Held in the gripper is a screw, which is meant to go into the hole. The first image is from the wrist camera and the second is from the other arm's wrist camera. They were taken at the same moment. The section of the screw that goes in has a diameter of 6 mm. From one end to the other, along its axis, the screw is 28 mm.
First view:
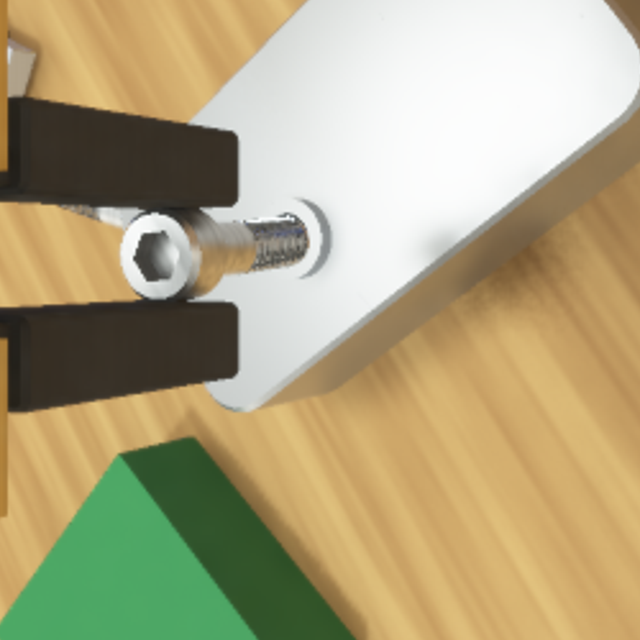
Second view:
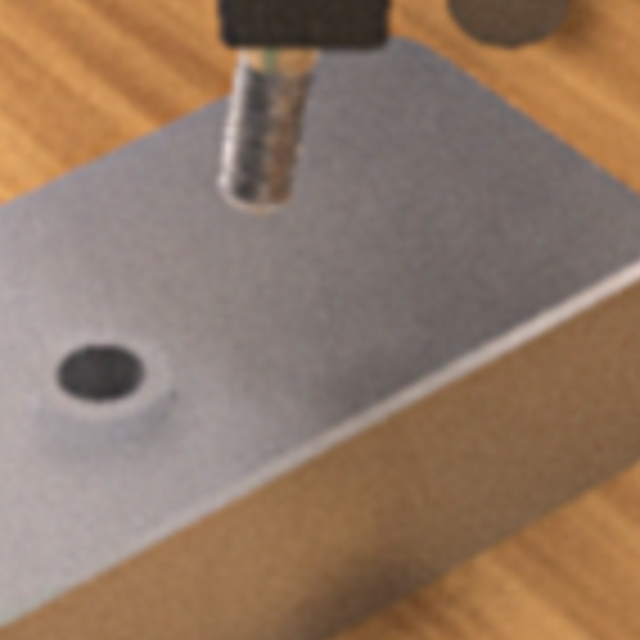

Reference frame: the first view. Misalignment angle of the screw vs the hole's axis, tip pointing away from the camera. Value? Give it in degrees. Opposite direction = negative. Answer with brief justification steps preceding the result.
Tip at (288, 241)
20 mm back along its center line: (200, 251)
If it were straight, that would be at (177, 244)
The difference has a component of 21.3 px towards the camera
At about 7.48 px/mm, that's 21.3 / 7.48 = 2.8 mm
Its rear end leans asin(2.8 / 20) = 8° that way, so its tip points away from the camera
So: 8
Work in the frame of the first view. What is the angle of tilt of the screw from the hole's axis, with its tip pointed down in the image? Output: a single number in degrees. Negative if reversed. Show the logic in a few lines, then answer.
Tip at (288, 241)
20 mm back along its center line: (200, 251)
If it were straight, that would be at (177, 244)
The difference has a component of 7.5 px down in the image
At about 9.76 px/mm, that's 7.5 / 9.76 = 0.8 mm
Its rear end leans asin(0.8 / 20) = 2° that way, so its tip points up in the image
So: -2
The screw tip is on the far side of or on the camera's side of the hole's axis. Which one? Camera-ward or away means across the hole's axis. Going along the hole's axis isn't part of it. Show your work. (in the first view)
The first view: tip at (288, 241), hole at (286, 239)
The second view: tip at (256, 187), hole at (100, 373)
Let g be the gap along the axis, d the offset away from the first view's camera, and s the offset downward in the first view
s ≈ 0.4 mm
In the first view it looks -0.2 mm out along the axis: 0.57 g + 0.82 d = -0.2
In the second view it looks 13.5 mm out along the axis: 0.77 g - 0.64 s = 13.5
Solving: g = 17.9 mm, d = -12.7 mm
So: camera's side
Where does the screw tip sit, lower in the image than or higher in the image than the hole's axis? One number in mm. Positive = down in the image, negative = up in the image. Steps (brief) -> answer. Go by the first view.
Tip at (288, 241), hole at (286, 239)
Gap along the axis ≈ 17.9 mm
Pushed straight in, it lands at (366, 240)
Its miss has a component of 2.8 px down in the image
Scale that way ≈ 7.46 px/mm
Offset = 2.8 / 7.46 = 0.4 mm
So: 0.4
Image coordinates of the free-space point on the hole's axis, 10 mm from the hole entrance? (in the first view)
(242, 239)
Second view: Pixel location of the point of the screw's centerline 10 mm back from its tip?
(272, 85)
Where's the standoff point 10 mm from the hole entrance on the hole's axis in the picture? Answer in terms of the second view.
(95, 274)
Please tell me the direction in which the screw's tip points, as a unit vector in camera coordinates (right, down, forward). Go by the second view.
[-0.13, 0.79, 0.61]
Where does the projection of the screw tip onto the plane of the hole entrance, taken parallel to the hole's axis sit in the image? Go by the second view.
(260, 367)
